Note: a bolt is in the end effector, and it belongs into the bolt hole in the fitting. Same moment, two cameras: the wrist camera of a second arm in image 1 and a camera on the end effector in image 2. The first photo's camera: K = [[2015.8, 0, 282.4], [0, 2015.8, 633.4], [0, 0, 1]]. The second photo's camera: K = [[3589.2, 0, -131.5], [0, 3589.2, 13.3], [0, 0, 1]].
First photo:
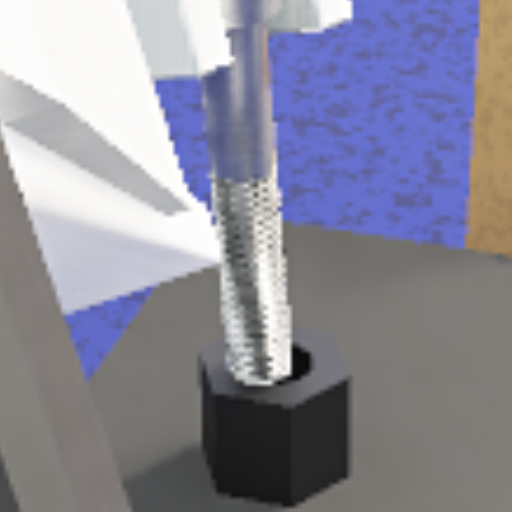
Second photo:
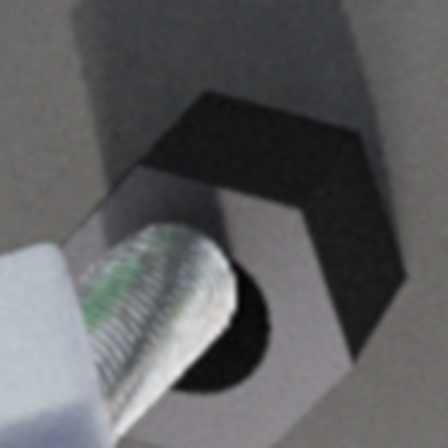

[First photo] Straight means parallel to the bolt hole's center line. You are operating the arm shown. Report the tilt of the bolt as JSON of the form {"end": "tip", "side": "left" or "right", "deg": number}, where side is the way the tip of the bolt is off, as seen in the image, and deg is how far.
{"end": "tip", "side": "right", "deg": 3}

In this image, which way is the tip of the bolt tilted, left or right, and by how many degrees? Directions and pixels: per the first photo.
Right, 3 degrees

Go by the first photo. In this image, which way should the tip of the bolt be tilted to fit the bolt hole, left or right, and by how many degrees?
Left, 3 degrees

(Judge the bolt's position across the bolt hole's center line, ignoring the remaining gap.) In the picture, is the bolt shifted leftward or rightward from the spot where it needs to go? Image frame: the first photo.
It's shifted leftward.

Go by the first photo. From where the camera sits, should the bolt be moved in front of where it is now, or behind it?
behind

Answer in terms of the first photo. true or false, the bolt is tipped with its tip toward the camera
false

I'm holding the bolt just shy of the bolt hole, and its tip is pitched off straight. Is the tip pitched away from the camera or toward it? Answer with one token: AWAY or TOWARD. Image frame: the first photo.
AWAY

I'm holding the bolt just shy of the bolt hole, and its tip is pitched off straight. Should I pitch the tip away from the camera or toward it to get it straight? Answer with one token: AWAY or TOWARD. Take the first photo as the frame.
TOWARD
